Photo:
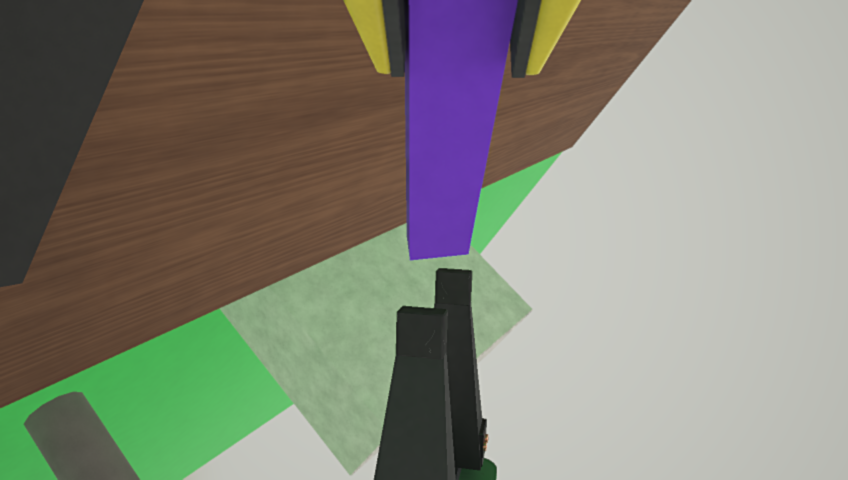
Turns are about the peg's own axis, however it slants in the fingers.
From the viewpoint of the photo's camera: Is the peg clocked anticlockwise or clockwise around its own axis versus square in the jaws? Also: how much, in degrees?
anticlockwise, 9°
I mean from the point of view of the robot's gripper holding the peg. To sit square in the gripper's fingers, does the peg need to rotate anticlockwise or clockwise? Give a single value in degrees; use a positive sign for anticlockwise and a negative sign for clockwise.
-9
